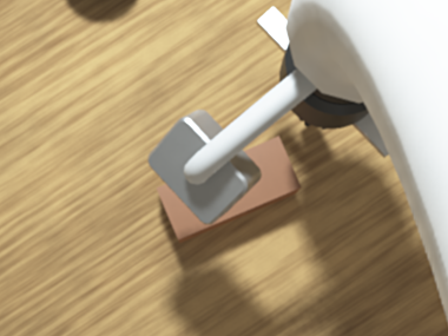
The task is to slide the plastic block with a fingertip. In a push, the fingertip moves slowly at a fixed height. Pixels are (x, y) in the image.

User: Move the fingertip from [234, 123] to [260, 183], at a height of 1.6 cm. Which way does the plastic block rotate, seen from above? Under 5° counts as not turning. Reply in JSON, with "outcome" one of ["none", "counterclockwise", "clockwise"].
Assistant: {"outcome": "clockwise"}
